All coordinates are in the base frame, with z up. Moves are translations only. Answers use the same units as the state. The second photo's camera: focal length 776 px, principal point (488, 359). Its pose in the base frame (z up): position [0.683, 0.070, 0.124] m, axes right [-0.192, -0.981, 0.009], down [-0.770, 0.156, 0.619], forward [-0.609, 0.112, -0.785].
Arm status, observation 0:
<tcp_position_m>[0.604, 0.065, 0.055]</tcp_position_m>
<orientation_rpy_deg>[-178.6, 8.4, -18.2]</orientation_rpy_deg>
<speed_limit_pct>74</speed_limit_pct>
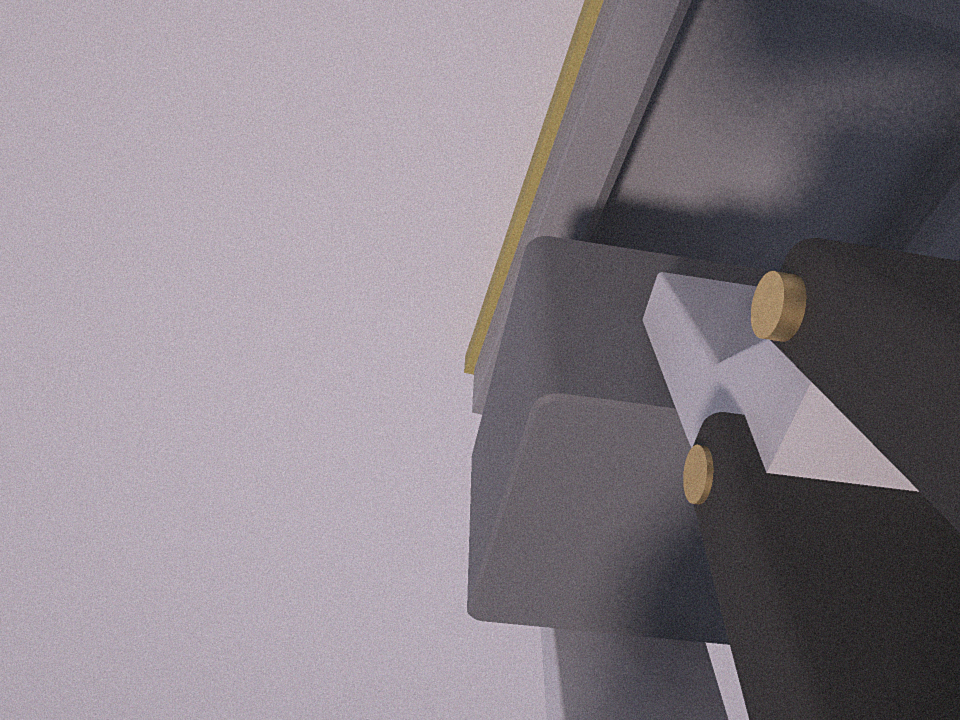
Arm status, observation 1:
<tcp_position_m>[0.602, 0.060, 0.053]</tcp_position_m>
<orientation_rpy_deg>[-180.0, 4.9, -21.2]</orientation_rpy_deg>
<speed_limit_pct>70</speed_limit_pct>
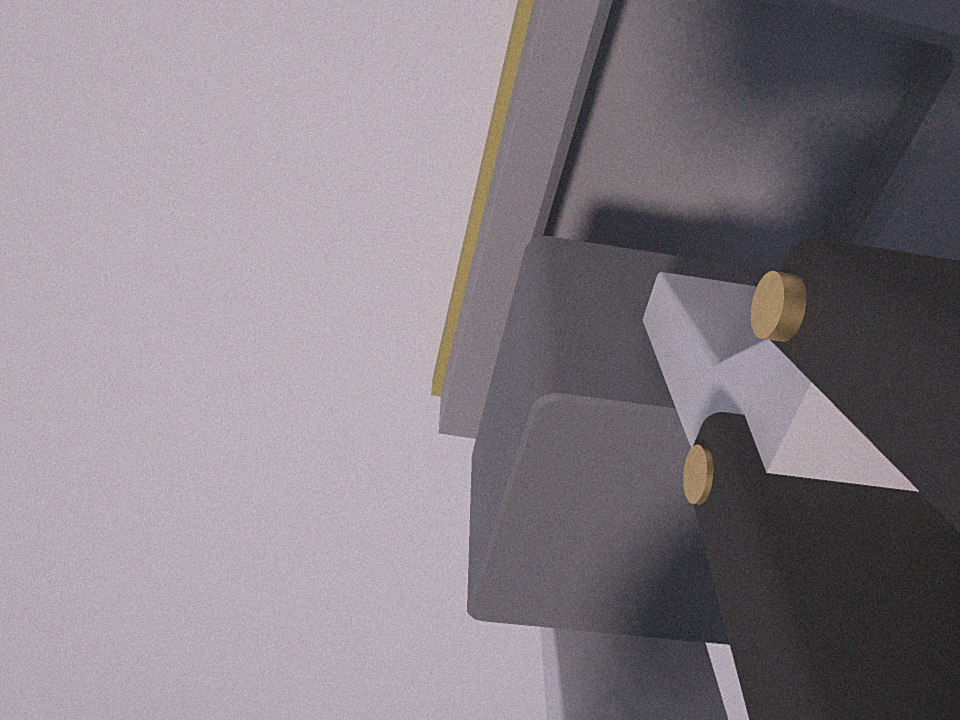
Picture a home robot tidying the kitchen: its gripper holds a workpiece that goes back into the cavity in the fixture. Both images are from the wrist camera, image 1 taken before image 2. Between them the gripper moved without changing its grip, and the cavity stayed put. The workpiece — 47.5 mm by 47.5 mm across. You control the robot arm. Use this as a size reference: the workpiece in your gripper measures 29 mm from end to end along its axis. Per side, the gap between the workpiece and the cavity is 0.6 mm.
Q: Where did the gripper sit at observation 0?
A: [0.604, 0.065, 0.055]
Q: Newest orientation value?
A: [-180.0, 4.9, -21.2]
